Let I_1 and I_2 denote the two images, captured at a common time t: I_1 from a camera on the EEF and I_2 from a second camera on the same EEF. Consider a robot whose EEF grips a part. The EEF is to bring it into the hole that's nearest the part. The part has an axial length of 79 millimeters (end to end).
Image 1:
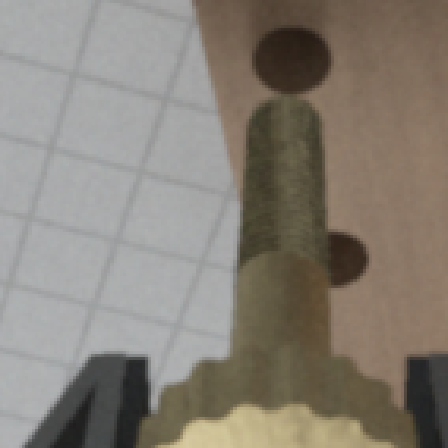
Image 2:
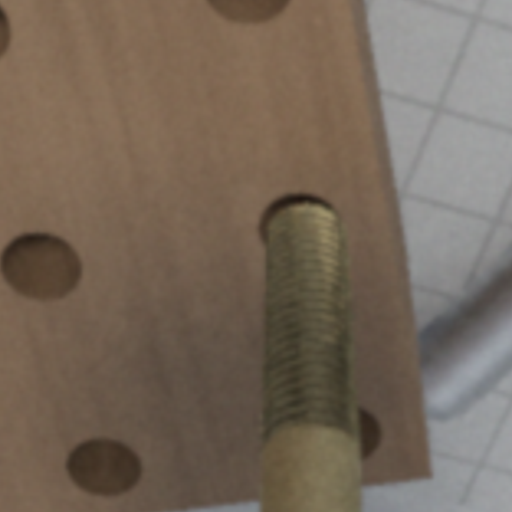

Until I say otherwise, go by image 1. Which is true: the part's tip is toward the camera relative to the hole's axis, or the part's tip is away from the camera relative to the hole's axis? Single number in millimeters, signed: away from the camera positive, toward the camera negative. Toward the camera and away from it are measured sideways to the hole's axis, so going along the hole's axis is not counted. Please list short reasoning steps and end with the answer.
Image 1: tip at [285, 127], hole at [292, 60]
Image 2: tip at [306, 234], hole at [300, 228]
Let g be the gap along the axis, d the offset away from image 1's camera, and s the offset to the right in image 1
s ≈ -1.2 mm
In image 1 it looks 10.1 mm out along the axis: 0.53 g + 0.85 d = 10.1
In image 2 it looks 0.9 mm out along the axis: 0.54 g - 0.84 d + 0.03 s = 0.9
Solving: g = 10.3 mm, d = 5.5 mm
Final answer: 5.5
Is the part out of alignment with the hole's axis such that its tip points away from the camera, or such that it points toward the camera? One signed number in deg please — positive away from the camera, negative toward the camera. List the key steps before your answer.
Tip at [285, 127]
50 mm back along its center line: [281, 335]
If it were straight, that would be at [287, 373]
The difference has a component of 36.1 px toward the camera
At about 6.46 px/mm, that's 36.1 / 6.46 = 5.6 mm
Its rear end leans asin(5.6 / 50) = 6° that way, so its tip points away from the camera
Final answer: 6
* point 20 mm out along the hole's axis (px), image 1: [293, 134]
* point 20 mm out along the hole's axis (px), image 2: [298, 306]
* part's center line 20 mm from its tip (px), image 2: [308, 332]
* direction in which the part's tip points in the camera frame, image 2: [-0.02, -0.53, 0.85]
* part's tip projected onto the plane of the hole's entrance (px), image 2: [307, 197]
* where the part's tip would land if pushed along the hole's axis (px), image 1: [284, 90]
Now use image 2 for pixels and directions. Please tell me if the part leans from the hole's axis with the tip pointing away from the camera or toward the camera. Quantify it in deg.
toward, 6 degrees
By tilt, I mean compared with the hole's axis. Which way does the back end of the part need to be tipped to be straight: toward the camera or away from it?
The back end needs to be tipped toward the camera.
